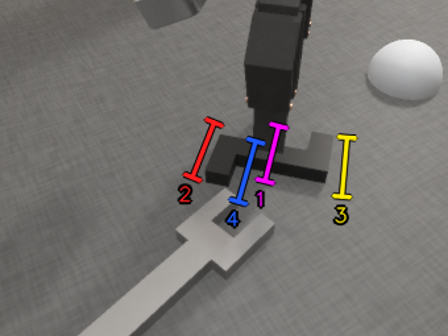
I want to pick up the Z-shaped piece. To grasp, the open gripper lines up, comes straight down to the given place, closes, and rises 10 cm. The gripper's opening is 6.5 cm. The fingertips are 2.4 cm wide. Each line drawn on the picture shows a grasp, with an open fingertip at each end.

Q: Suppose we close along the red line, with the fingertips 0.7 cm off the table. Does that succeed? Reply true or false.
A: false
